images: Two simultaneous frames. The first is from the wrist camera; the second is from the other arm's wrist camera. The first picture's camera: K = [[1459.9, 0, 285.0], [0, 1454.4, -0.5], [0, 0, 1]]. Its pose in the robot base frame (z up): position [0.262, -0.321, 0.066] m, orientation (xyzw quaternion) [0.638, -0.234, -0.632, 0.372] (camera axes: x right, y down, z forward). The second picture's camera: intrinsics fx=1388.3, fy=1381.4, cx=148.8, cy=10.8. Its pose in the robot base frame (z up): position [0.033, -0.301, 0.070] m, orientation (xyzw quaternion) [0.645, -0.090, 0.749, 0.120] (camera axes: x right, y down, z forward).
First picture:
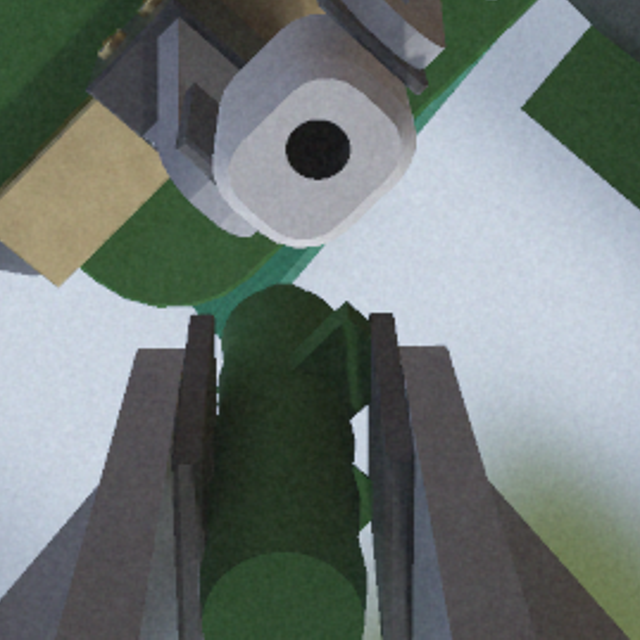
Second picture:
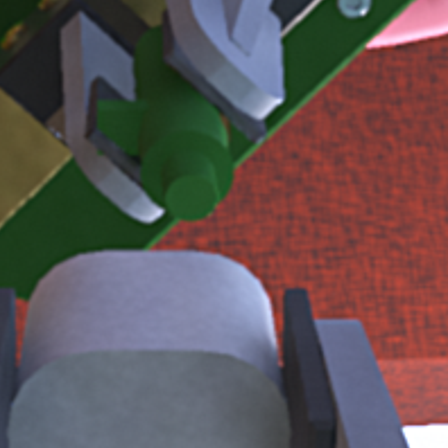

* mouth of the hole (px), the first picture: (318, 149)
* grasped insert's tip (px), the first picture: (283, 312)
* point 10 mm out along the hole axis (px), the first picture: (320, 192)
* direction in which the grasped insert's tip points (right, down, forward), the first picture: [0.00, -0.22, 0.97]
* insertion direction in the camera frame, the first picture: [0.00, -0.28, 0.96]
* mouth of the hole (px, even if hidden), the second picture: (136, 326)
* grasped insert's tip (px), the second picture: (191, 198)
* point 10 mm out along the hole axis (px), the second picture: (137, 267)
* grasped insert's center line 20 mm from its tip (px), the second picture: (178, 116)
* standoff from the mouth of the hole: 24.7 mm
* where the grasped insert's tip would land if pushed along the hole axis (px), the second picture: (200, 329)
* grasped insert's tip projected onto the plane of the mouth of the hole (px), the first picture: (283, 187)
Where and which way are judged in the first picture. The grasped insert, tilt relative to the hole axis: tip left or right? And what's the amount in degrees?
0°
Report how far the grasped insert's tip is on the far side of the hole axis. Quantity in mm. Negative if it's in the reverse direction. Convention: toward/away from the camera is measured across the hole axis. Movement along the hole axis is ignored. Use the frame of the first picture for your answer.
3.8
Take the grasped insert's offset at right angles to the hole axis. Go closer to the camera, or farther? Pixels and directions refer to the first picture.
Closer.
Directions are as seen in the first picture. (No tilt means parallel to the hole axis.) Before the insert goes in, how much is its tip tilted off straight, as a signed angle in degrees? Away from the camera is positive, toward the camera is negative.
+3°
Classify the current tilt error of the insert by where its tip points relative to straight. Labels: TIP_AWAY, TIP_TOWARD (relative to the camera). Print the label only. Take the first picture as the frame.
TIP_AWAY
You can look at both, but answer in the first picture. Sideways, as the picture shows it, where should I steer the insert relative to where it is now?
Further right
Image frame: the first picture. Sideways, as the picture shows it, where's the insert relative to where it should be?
Too far left
